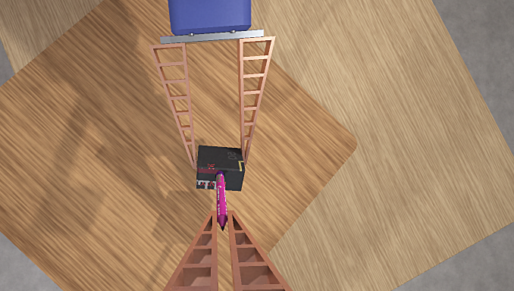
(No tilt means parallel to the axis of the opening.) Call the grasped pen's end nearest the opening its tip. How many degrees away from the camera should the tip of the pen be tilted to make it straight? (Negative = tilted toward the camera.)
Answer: -15.4°
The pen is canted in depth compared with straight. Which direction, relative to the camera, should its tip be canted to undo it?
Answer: Toward the camera
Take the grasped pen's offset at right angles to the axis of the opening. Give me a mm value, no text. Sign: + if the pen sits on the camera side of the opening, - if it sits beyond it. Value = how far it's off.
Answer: 3
